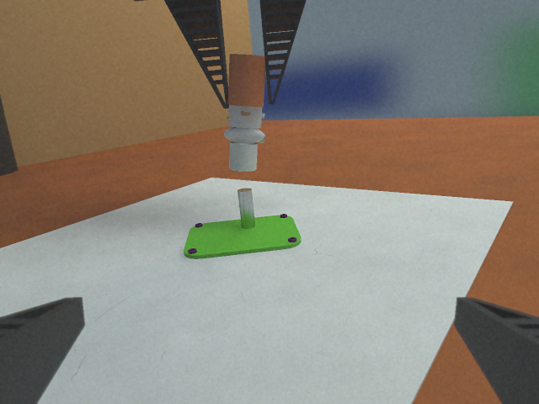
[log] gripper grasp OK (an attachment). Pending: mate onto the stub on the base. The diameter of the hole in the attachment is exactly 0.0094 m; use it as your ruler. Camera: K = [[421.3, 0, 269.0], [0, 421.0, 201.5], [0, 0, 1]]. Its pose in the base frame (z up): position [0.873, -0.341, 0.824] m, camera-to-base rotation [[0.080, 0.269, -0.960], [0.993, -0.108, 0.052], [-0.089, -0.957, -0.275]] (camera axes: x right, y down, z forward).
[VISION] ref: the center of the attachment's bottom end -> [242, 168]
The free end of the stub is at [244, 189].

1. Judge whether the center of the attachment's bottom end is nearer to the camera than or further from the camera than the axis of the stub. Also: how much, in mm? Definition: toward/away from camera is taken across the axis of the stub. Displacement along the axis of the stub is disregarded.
Hard to tell from this view: probably between 2.0 mm further and 13.0 mm further. A closer look or another angle would help.
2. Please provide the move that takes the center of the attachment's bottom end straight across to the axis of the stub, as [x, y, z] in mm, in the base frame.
[5.7, -0.2, 0.0]
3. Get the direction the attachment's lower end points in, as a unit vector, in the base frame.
[-0.02, -0.15, -0.99]
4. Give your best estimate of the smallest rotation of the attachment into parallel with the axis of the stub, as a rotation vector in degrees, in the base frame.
[9, -1, 0]
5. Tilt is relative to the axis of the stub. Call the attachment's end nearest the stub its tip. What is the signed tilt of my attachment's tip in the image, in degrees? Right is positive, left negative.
-9°
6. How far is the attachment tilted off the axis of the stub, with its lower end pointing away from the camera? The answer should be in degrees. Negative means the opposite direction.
1
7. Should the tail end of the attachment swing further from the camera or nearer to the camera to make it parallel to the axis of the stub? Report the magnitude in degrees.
1° further
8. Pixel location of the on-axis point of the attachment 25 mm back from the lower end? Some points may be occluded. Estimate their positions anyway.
[244, 127]
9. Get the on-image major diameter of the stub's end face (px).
14
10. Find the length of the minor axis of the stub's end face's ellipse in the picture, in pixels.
3
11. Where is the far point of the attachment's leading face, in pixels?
[242, 165]
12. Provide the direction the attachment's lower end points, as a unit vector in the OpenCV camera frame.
[-0.06, 0.96, 0.28]
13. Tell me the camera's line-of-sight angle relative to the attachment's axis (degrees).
78
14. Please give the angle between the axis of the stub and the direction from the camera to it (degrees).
76
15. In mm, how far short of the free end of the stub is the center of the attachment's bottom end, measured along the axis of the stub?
12.1 mm
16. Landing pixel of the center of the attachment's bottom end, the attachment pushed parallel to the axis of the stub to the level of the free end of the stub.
[244, 187]
